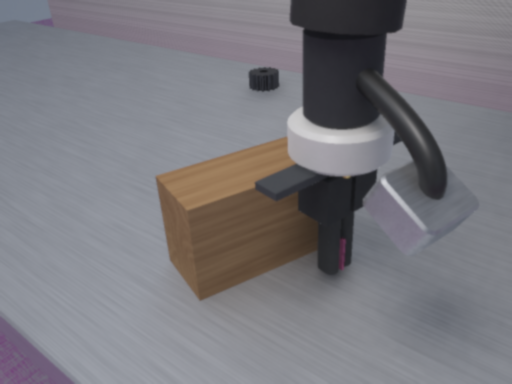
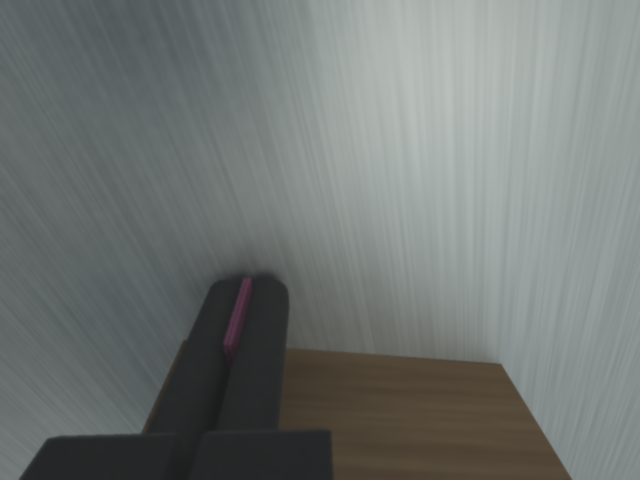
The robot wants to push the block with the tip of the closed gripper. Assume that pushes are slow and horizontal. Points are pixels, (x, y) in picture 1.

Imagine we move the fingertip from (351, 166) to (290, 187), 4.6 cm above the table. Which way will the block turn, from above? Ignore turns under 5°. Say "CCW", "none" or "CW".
none
